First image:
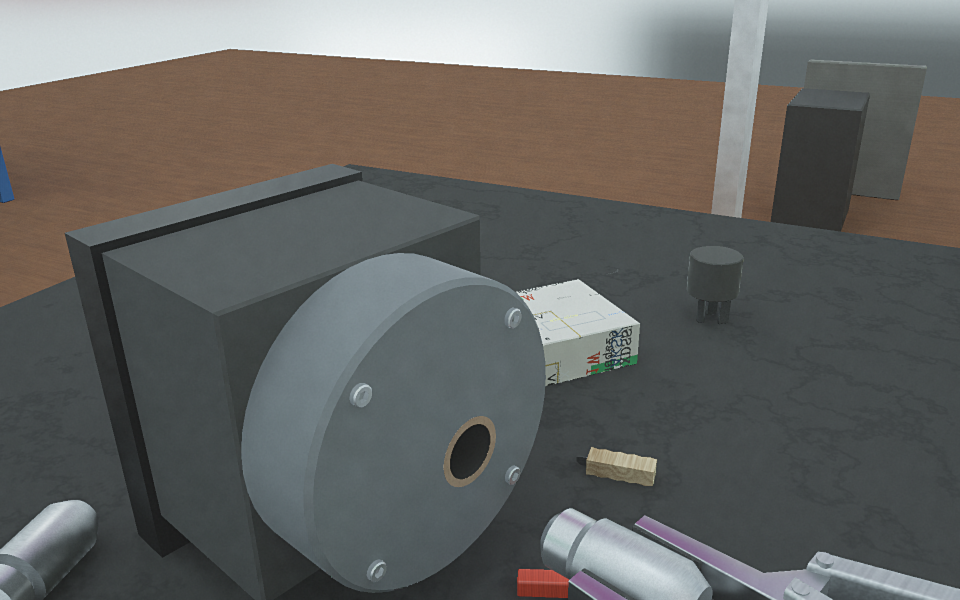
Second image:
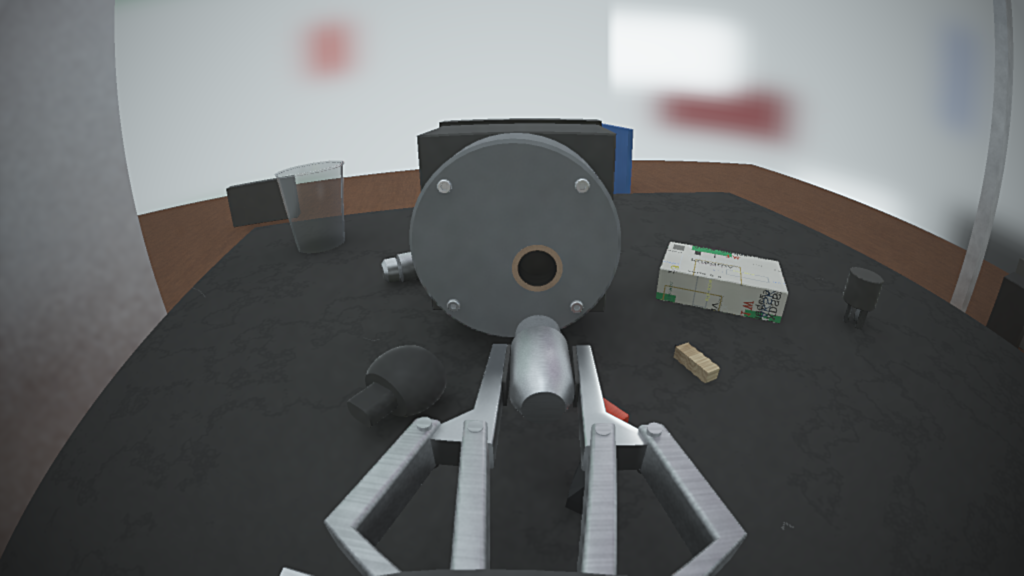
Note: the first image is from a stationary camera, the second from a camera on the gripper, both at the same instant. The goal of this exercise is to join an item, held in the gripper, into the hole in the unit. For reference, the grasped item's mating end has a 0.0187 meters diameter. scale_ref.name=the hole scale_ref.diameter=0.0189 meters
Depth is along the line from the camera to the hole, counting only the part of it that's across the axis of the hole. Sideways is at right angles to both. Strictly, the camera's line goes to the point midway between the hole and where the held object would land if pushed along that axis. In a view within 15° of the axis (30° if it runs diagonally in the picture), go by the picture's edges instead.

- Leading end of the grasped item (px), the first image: (553, 533)
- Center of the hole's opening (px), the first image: (470, 451)
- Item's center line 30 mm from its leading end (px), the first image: (640, 580)
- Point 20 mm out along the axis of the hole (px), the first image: (518, 477)
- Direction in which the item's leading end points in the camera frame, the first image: [-0.76, -0.26, 0.59]
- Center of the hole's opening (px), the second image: (537, 268)
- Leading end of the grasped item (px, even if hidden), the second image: (537, 331)
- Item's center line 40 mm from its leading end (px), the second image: (542, 392)
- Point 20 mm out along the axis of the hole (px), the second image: (537, 286)
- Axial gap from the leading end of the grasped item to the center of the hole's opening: 33.6 mm
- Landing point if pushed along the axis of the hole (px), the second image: (537, 295)
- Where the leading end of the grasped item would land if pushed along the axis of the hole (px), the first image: (471, 487)

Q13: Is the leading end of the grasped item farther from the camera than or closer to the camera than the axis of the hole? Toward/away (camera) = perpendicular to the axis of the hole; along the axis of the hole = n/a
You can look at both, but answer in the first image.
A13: Farther

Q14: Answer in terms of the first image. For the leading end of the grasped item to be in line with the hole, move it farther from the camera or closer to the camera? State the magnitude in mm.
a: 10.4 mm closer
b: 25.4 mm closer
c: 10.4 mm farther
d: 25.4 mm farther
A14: a

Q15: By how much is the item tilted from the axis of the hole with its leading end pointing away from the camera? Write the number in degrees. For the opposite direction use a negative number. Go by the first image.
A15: -1.6

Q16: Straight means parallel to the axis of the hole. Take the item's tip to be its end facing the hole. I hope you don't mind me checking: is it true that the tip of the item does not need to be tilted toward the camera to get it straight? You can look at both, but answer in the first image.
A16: Yes
